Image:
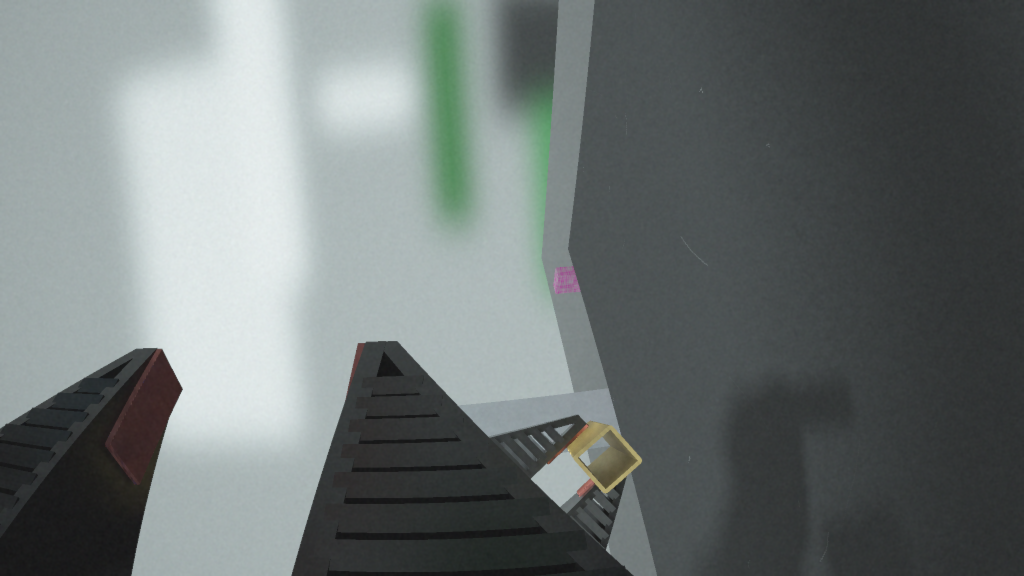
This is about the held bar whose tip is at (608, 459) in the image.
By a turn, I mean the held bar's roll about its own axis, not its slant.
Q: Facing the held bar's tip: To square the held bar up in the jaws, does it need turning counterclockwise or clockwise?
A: Counterclockwise

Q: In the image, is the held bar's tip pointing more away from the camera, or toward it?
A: Toward

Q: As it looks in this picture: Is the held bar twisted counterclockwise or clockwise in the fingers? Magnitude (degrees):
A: Clockwise, 3 deg
